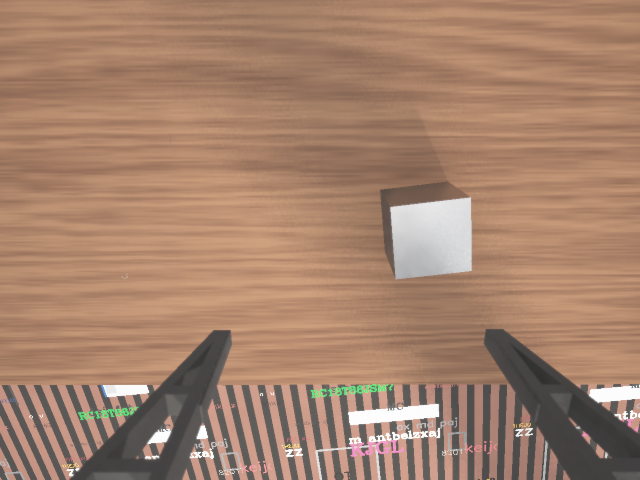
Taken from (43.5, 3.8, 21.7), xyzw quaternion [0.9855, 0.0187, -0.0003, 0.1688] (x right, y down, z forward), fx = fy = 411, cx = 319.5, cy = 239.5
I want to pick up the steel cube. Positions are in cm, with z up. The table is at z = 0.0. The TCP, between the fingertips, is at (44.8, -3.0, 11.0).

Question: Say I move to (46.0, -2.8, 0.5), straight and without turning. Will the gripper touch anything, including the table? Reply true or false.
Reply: true
